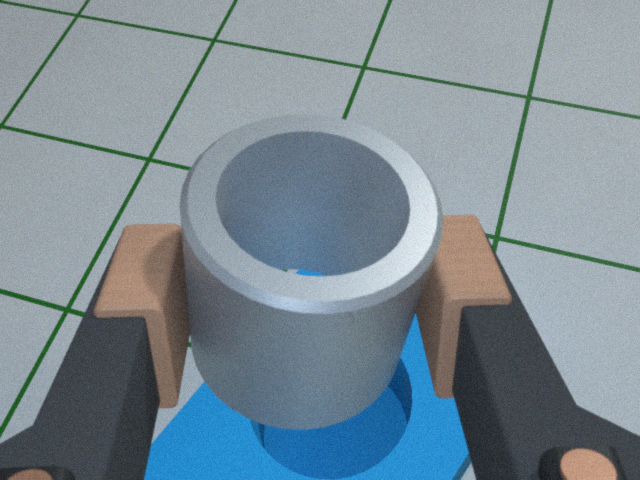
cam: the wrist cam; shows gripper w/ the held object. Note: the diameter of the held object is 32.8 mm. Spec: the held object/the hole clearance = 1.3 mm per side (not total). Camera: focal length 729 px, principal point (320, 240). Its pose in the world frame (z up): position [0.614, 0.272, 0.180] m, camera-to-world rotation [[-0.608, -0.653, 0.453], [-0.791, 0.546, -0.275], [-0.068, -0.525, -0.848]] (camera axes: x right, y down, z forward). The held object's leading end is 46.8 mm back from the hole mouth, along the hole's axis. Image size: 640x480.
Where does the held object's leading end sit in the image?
(296, 331)
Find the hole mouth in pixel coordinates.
(329, 395)
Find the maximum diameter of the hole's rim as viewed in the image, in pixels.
165 px
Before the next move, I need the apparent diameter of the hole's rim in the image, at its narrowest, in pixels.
157 px
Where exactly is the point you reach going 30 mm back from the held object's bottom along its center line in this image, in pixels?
(313, 202)
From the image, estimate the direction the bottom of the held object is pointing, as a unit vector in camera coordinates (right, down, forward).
[-0.09, 0.63, 0.77]
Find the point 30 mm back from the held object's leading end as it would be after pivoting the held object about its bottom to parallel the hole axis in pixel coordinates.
(273, 227)
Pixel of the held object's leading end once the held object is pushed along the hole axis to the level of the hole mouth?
(317, 424)
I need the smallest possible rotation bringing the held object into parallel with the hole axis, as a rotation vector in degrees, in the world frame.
[-12, 0, 0]
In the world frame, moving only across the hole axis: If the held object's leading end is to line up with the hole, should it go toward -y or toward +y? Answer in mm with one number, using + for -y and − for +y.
5.8
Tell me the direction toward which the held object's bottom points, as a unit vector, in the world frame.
[0.00, 0.21, -0.98]
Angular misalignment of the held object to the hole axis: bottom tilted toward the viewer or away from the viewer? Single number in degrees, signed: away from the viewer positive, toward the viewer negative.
-6
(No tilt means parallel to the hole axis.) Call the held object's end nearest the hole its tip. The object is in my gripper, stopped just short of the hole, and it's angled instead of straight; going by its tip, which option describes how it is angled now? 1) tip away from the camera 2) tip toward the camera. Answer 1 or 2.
2
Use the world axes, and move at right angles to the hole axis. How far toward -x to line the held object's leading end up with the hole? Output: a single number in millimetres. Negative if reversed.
-3.5
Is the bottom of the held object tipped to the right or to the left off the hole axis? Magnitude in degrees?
left, 10°
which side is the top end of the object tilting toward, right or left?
right
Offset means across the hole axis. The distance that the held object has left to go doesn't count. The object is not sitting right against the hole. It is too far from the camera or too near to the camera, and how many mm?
Too near to the camera, by 5.8 mm.
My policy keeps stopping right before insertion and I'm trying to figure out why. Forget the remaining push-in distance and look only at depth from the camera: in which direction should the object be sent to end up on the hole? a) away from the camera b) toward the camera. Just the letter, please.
a
